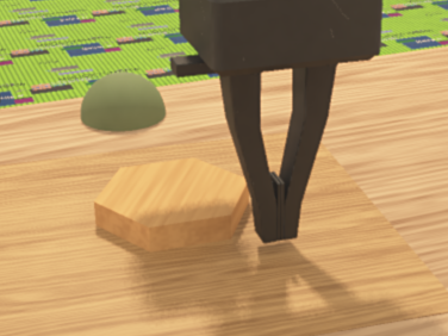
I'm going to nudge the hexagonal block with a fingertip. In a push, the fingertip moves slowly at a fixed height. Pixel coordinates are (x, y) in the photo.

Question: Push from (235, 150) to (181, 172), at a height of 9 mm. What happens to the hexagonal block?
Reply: It slides, and turns counterclockwise by about 15° (seen from above).
